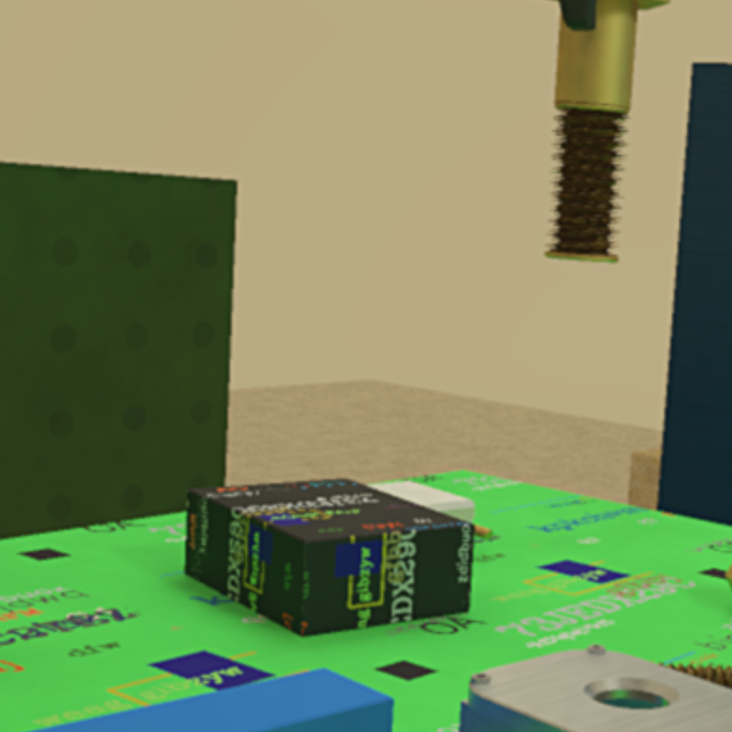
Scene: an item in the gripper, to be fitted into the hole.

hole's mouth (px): [632, 692]
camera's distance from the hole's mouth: 31.4 cm
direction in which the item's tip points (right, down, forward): [-0.08, 0.99, 0.13]
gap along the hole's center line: 89 mm
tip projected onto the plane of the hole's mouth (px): [551, 680]

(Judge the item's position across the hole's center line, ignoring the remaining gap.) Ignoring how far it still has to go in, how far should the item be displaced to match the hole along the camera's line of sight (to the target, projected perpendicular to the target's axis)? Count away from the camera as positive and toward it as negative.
-4 mm

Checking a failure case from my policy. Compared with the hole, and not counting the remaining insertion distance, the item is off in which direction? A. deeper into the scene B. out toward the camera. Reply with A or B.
A
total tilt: 0.0°
